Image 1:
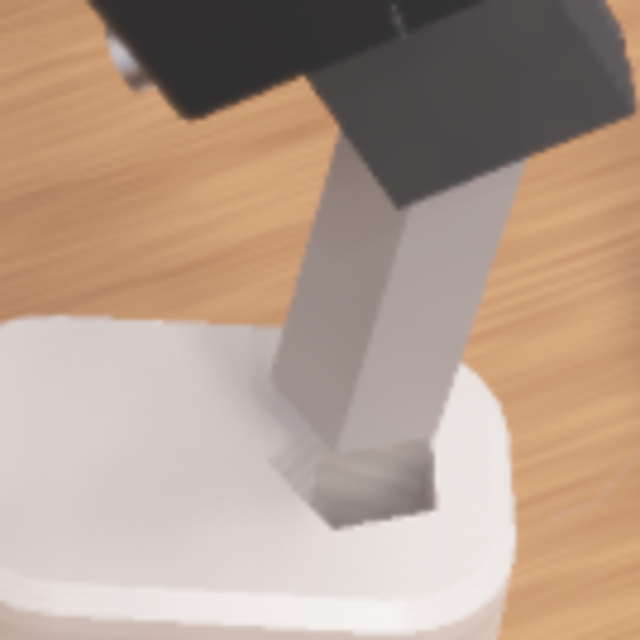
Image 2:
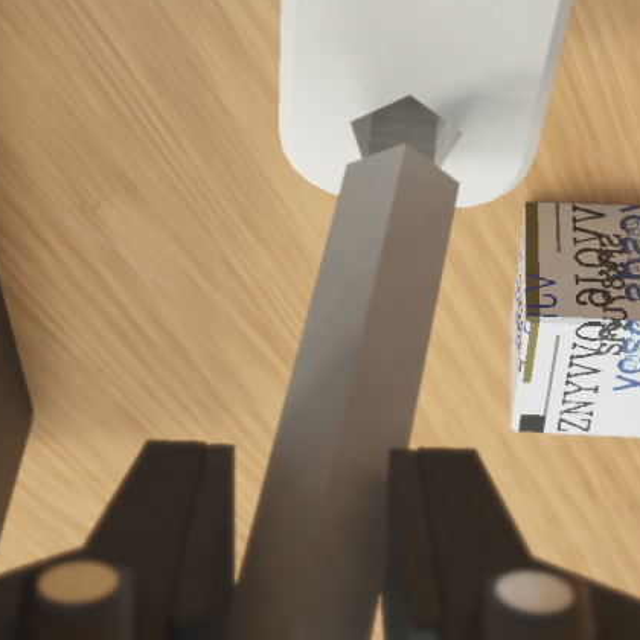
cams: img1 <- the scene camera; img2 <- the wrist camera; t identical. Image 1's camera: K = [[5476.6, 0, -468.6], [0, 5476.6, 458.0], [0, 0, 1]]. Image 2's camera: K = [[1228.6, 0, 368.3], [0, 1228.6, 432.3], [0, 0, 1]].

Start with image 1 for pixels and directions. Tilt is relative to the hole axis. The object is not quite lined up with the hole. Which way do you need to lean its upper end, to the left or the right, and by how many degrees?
To the left, 5°

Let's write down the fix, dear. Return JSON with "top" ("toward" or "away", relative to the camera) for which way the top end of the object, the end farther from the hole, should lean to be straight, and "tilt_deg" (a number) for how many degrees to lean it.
{"top": "away", "tilt_deg": 6}

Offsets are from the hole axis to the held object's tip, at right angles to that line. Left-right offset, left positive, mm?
1 mm

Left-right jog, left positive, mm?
-1 mm
